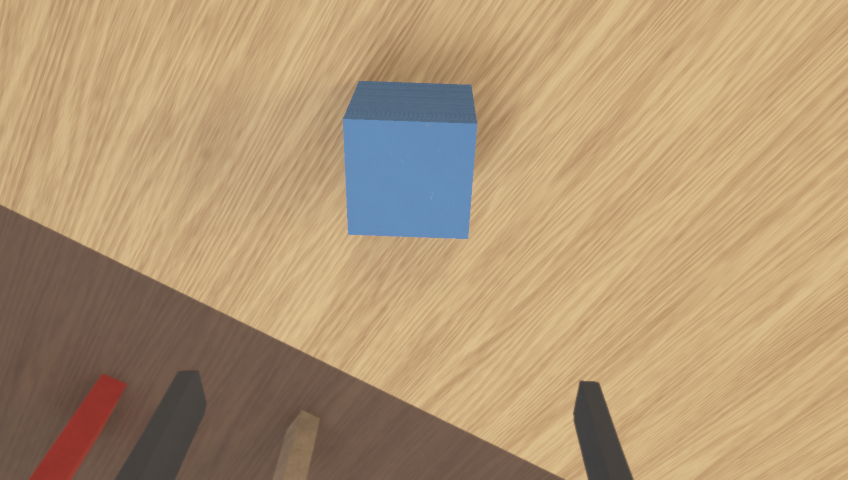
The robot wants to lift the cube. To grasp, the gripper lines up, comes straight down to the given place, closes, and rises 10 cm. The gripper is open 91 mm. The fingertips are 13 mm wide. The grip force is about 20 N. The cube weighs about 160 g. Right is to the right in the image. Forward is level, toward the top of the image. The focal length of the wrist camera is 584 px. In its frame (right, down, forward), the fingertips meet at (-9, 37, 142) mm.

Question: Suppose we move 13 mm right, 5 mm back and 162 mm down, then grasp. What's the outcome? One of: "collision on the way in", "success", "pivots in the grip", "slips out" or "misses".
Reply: success

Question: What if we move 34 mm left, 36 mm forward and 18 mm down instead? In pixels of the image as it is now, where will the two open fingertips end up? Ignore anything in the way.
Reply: (59, 221) and (436, 230)

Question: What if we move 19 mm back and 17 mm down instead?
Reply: (237, 391) and (556, 399)

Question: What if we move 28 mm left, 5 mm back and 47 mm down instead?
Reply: (169, 289) and (454, 295)
